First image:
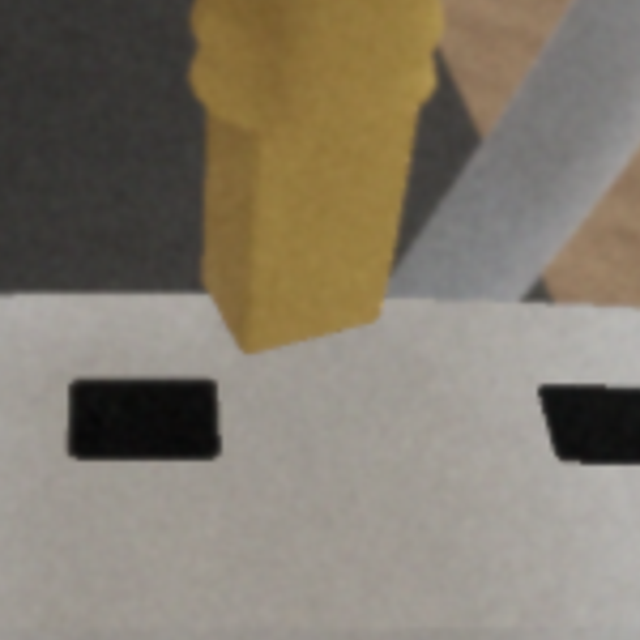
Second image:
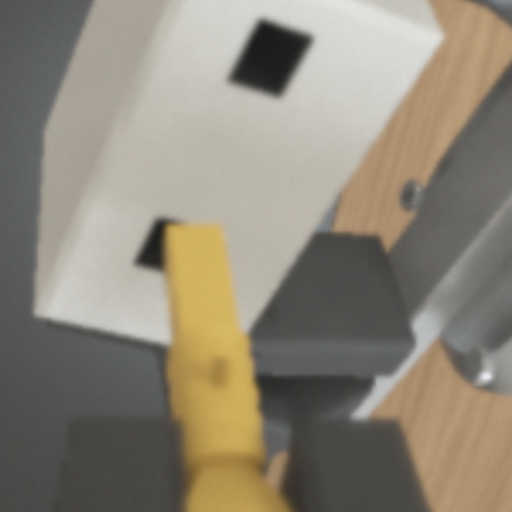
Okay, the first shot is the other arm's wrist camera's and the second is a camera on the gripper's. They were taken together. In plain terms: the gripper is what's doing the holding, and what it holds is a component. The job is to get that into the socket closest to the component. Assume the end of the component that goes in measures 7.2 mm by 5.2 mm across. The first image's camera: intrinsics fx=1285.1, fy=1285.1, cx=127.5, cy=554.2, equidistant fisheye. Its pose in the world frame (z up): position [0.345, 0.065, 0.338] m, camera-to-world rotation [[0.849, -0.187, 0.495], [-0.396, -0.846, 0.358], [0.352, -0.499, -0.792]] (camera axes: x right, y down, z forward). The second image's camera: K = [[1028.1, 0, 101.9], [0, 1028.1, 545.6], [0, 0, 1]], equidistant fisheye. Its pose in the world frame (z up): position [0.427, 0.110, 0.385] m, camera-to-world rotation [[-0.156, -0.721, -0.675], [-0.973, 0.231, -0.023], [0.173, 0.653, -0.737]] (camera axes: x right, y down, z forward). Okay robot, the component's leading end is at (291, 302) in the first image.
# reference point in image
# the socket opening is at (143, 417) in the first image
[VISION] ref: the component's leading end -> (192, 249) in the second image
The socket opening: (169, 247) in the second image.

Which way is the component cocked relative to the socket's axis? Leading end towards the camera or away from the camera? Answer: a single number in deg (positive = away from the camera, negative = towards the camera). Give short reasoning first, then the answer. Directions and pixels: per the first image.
If it were straight, the component would be seen about 48° from end-on
It's seen about 45° from end-on
Its rear end leans 48 - 45 = 3° towards the camera, so its leading end points away from the camera
=> 3
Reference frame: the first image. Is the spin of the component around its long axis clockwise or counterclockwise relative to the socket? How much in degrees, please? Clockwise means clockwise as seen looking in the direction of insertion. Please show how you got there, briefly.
Across its leading end, its midline runs from (220, 320) to (359, 285)
Matched to the socket, that would run from (214, 302) to (366, 302)
So it's rolled about 19° counterclockwise
=> 19° counterclockwise
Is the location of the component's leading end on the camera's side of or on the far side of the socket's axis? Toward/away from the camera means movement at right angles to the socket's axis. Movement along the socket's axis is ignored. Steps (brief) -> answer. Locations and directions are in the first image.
The first image: leading end at (291, 302), socket at (143, 417)
The second image: leading end at (192, 249), socket at (169, 247)
Let g be the gap along the axis, d the offset away from the first image's camera, and s the offset to the right in the first image
s ≈ 6.8 mm
In the first image it looks 5.5 mm out along the axis: 0.67 g + 0.74 d - 0.06 s = 5.5
In the second image it looks 0.4 mm out along the axis: 0.69 g - 0.35 d - 0.63 s = 0.4
Solving: g = 7.4 mm, d = 1.3 mm
=> Far side
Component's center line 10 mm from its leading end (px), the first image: (308, 135)
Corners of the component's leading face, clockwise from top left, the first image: (200, 283), (337, 250), (383, 322), (241, 359)
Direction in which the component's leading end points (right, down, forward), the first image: [0.02, 0.55, 0.84]
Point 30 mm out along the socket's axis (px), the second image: (183, 489)
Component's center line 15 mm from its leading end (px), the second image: (209, 375)
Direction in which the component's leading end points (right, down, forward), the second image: [-0.05, -0.88, 0.46]
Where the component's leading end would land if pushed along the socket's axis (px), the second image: (188, 198)
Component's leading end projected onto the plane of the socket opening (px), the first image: (277, 408)
